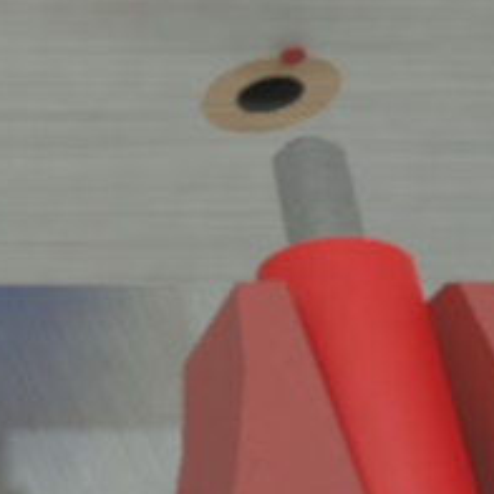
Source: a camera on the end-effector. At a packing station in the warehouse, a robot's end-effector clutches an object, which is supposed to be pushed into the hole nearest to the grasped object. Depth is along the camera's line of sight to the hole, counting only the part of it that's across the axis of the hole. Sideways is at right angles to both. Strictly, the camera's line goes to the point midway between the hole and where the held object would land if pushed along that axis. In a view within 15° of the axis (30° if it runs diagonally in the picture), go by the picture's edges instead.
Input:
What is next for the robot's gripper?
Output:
Swing the object's tail end 5° right and 3° away from the camera, pivoting on its tip. Shift the object 1.3 mm left and 2.1 mm away from the camera. Then slide it straight in.
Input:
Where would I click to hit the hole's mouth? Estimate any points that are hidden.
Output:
(269,94)
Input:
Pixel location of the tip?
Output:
(306,150)
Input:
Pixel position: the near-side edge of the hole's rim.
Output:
(263,77)
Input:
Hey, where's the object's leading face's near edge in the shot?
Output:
(302,137)
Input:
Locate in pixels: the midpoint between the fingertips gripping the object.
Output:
(331,316)
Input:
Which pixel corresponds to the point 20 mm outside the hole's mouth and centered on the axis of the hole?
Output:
(341,309)
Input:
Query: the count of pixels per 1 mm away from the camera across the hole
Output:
6.4
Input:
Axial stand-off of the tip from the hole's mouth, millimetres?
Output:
7.4 mm
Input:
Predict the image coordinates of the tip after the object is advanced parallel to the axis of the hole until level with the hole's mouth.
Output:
(281,77)
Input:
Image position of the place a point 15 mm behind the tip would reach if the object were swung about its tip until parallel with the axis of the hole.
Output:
(367,325)
